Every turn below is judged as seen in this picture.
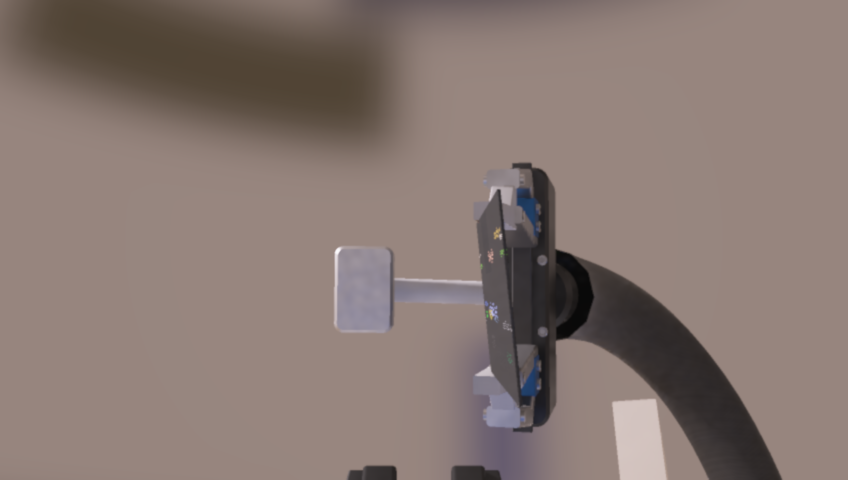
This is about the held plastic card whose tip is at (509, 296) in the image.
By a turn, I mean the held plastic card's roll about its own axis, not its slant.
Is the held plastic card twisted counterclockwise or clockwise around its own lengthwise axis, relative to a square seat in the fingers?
counterclockwise
